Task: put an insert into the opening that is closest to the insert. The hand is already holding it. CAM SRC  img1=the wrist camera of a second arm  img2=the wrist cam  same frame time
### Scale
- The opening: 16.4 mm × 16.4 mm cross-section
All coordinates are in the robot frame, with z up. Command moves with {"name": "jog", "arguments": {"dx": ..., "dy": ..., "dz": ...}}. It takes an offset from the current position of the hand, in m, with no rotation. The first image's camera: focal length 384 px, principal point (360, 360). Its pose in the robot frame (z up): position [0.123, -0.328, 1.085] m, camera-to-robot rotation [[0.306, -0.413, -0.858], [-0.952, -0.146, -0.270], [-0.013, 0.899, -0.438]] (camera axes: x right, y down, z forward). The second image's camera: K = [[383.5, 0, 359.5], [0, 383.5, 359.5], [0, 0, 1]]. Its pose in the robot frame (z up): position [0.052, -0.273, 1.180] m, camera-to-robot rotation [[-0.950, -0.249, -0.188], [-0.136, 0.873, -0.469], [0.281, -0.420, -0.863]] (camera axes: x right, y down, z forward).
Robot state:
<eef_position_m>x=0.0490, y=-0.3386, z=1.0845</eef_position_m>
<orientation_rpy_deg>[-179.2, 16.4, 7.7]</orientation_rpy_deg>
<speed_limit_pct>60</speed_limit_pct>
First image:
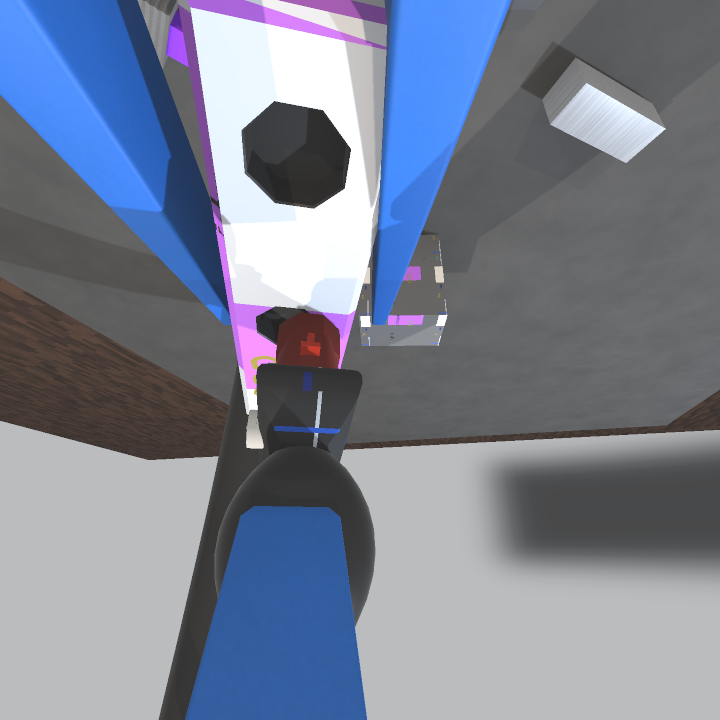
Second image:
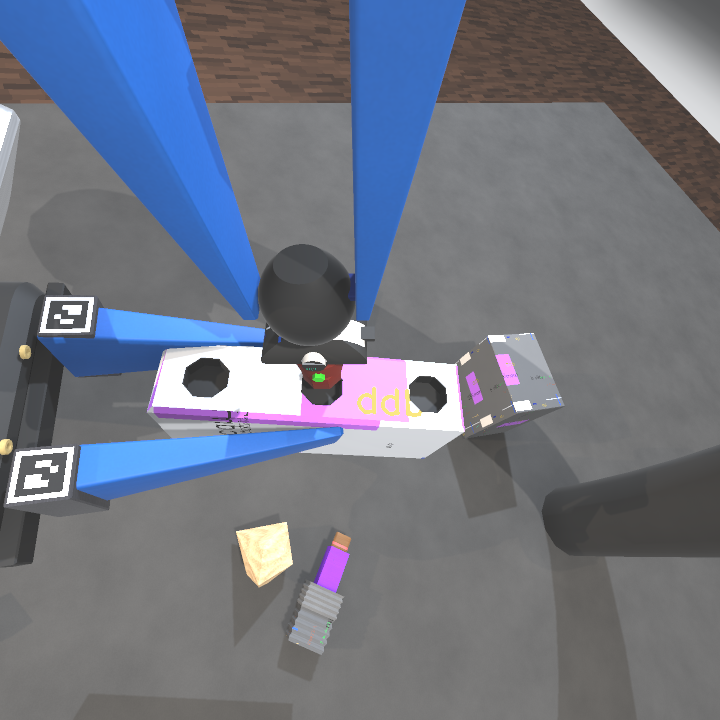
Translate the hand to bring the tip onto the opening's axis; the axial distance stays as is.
{"name": "jog", "arguments": {"dx": -0.0008, "dy": 0.0052, "dz": 0.0001}}
